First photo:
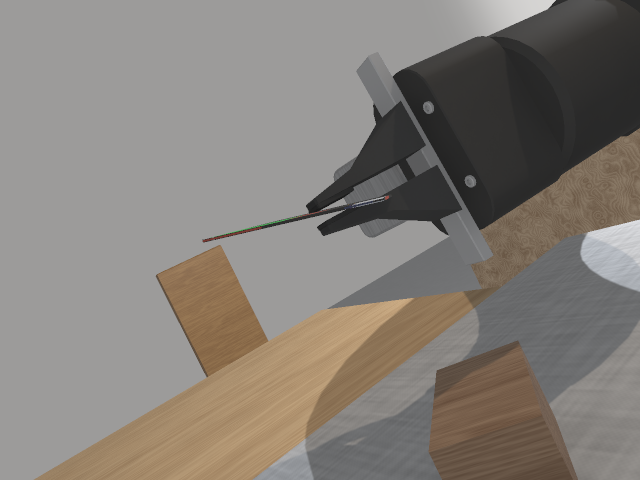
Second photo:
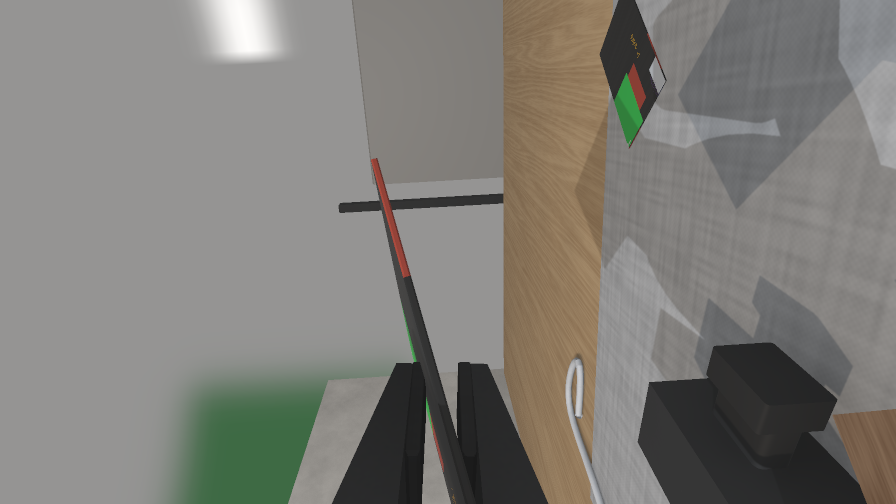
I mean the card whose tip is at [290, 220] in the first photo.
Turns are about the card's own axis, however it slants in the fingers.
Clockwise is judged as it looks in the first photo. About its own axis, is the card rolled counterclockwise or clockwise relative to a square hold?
clockwise
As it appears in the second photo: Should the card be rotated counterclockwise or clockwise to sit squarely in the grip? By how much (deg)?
clockwise, 17°
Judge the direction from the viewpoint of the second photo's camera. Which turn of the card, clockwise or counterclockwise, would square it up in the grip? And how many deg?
clockwise, 17°
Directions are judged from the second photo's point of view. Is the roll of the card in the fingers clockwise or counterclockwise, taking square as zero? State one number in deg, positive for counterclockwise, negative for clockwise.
17
